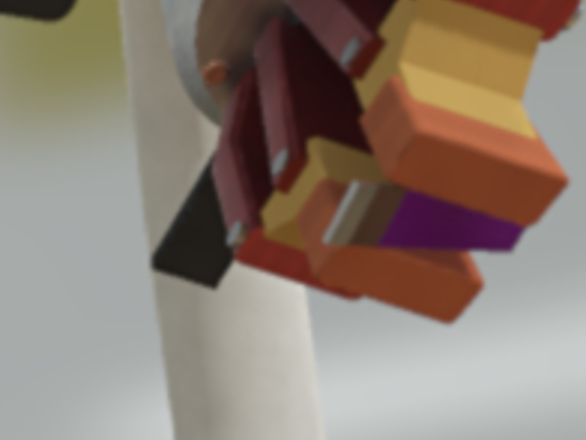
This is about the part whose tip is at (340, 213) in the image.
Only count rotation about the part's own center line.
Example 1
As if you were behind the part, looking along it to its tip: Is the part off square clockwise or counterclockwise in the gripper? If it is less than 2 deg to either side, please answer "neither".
Clockwise

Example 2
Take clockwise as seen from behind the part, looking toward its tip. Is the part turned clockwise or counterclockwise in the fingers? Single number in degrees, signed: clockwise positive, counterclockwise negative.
9

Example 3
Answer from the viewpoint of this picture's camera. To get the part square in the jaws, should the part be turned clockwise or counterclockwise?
Clockwise
